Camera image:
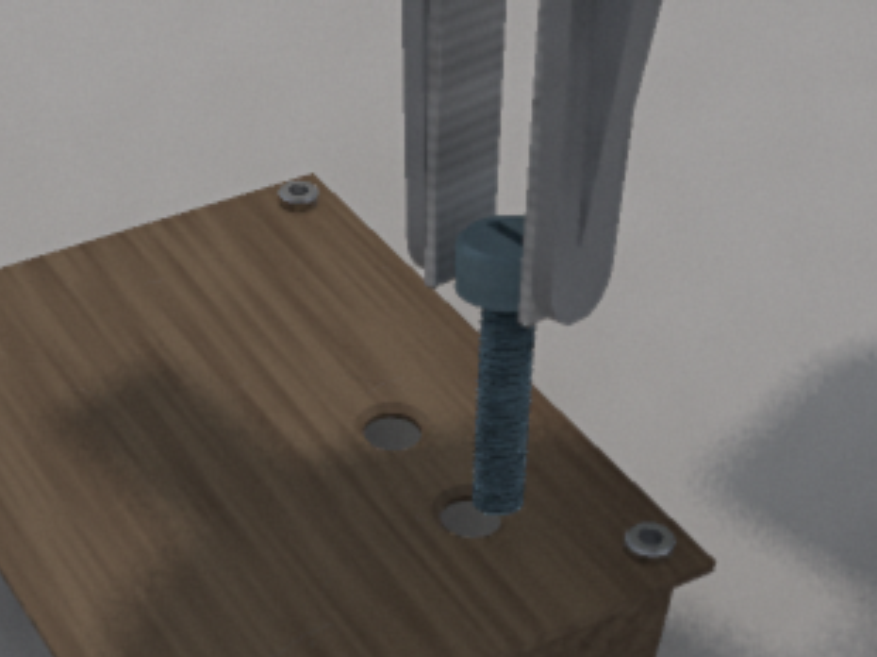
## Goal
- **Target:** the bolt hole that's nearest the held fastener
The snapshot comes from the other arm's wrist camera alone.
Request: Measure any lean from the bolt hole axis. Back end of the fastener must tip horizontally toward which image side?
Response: Right
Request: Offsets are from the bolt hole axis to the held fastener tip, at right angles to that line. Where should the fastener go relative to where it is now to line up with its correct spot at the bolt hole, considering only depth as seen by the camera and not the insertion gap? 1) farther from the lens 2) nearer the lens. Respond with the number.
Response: 1
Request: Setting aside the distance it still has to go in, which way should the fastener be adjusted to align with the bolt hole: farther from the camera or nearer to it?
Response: Farther
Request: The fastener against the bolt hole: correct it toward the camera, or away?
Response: away
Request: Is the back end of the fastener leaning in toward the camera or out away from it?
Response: away
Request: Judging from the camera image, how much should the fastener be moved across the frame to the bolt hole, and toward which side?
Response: 3 mm toward the left
